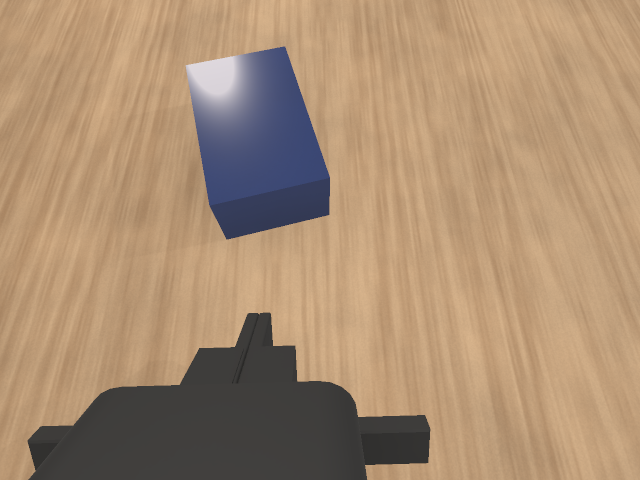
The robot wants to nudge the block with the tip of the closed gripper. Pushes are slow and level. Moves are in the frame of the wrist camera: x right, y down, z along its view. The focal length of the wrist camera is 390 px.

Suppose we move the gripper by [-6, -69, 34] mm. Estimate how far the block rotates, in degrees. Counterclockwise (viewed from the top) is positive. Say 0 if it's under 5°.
0

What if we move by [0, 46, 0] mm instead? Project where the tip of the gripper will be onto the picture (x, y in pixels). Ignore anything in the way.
[261, 454]

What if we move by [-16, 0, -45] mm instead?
[181, 378]

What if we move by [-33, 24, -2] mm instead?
[176, 401]

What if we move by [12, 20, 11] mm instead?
[293, 378]

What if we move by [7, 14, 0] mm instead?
[279, 374]

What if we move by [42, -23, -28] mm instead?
[377, 288]
